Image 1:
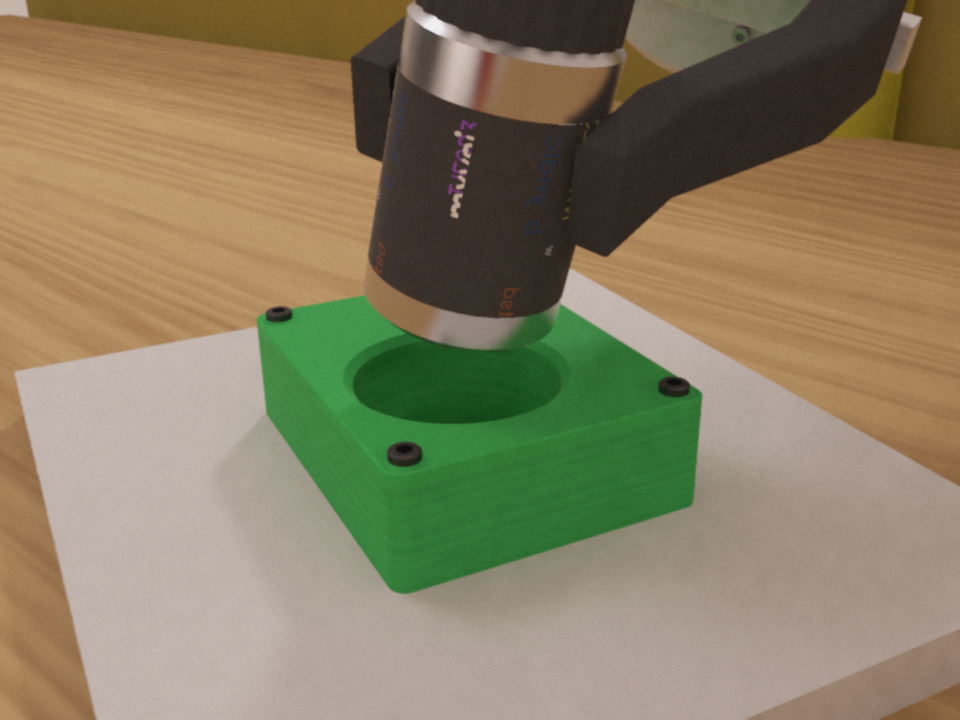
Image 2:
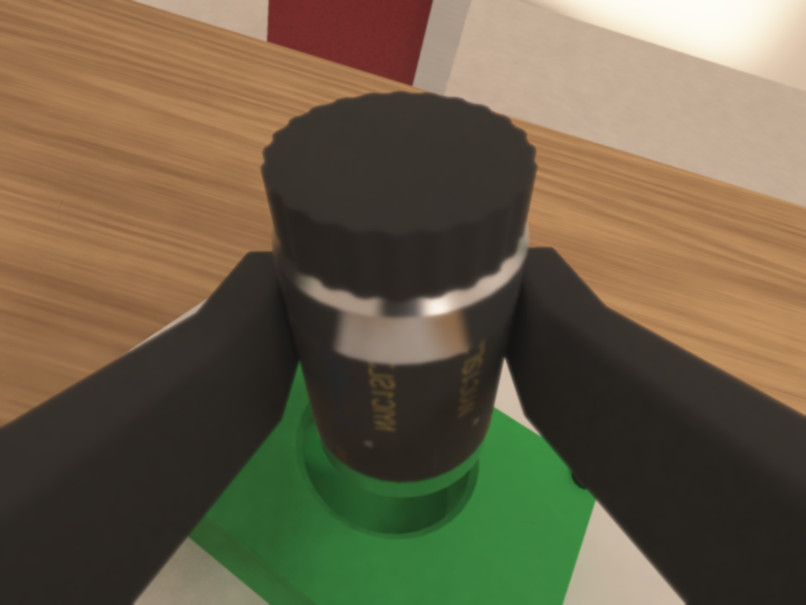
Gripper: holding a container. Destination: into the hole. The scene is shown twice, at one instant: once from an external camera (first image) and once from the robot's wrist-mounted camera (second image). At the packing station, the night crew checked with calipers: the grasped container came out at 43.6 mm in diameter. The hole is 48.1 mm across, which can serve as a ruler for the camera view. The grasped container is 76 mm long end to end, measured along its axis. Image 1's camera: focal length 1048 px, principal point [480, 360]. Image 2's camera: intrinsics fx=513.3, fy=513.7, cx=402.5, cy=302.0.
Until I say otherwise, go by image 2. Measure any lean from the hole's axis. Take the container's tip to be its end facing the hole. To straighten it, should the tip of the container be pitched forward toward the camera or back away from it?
The tip should be pitched forward toward the camera.

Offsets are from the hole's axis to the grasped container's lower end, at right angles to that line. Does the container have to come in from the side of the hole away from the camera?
No

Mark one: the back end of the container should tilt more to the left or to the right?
right
